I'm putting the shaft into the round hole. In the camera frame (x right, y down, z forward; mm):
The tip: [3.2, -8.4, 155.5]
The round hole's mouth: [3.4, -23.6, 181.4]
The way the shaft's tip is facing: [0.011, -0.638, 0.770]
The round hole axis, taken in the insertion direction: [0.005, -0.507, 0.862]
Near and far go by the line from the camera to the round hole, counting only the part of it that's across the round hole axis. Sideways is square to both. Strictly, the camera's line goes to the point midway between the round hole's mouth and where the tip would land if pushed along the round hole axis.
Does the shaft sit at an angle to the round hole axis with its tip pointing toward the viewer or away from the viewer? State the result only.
toward

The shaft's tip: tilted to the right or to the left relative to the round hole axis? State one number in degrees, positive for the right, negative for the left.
1

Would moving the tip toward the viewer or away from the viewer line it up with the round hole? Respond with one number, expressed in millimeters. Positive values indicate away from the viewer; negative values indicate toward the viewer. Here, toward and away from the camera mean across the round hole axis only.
0

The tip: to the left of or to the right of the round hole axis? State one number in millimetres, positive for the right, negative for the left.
0
